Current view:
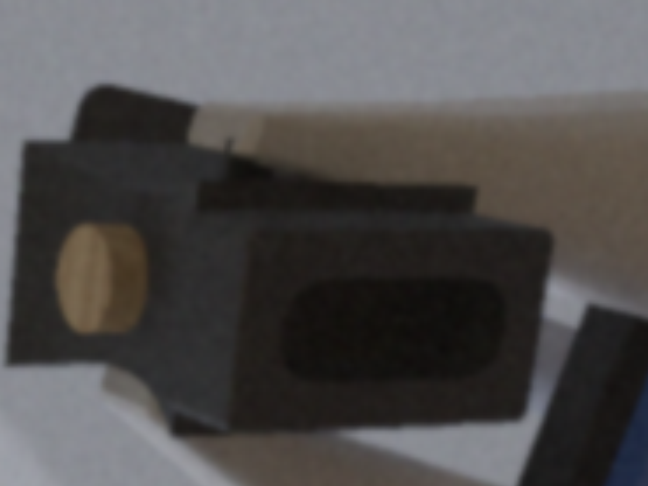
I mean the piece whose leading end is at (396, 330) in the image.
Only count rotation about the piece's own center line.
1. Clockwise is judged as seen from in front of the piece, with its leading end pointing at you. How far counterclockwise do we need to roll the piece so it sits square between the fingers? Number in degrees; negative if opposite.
-17
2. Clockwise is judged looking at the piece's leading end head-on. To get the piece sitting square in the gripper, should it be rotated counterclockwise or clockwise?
Clockwise
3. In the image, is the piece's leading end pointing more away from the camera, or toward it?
Toward
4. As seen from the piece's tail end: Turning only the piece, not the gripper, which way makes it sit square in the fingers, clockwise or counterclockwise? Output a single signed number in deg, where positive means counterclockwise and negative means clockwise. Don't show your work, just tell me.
17
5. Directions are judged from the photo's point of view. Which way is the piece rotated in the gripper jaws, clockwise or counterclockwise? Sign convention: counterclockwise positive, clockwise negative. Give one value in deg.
17
